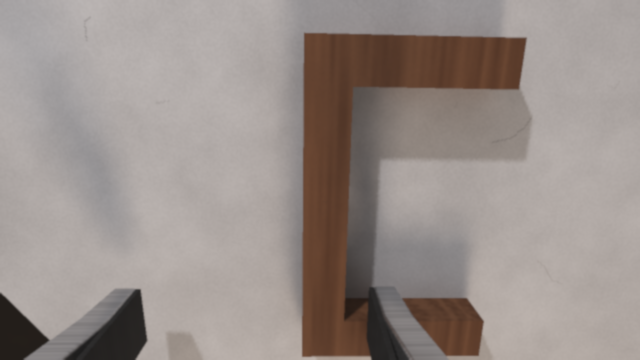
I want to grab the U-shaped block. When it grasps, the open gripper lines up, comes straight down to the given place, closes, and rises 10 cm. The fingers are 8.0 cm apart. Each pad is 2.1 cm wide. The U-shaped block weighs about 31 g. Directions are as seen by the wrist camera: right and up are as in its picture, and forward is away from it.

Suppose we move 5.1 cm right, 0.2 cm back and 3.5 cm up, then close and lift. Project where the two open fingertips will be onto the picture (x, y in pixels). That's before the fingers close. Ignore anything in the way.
(287, 217) and (510, 217)

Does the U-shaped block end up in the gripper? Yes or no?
Yes

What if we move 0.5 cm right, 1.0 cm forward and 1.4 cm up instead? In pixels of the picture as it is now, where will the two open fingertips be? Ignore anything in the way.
(168, 268) and (375, 267)

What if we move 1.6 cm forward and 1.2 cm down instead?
(163, 328) and (362, 326)

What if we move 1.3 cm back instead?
(125, 329) and (372, 327)
